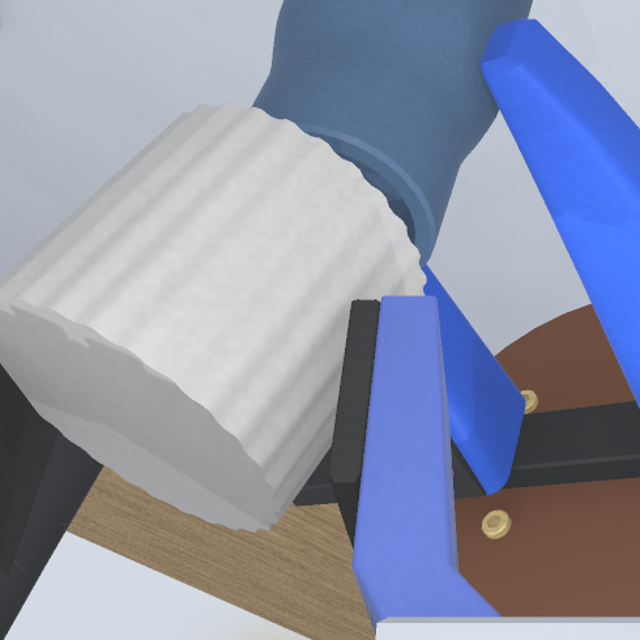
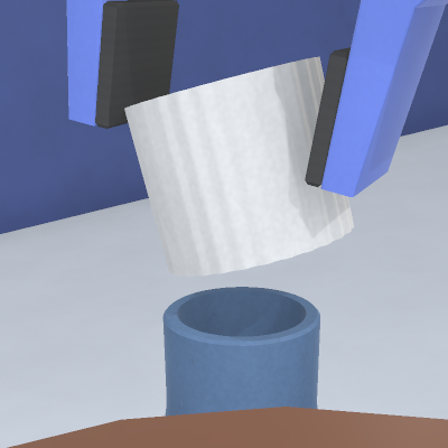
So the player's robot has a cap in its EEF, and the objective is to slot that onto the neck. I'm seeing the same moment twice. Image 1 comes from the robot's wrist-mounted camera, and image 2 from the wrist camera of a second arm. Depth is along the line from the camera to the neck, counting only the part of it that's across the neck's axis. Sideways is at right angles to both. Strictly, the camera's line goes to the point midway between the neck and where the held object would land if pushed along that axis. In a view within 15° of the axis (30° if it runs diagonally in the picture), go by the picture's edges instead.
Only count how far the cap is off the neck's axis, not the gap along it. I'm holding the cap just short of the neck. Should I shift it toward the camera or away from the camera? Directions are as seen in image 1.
I should shift it away from the camera.
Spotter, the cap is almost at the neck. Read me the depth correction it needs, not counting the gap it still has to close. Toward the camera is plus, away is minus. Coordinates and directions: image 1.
-5 mm
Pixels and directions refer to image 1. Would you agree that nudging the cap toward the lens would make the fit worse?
Yes
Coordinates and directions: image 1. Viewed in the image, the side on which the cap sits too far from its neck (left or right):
Left
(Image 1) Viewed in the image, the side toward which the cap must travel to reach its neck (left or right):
Right
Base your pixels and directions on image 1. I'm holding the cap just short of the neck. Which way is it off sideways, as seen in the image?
Left.
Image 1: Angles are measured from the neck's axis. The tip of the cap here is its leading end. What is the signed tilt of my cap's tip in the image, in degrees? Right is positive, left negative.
14°
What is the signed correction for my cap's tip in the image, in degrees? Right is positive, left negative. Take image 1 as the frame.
-14°
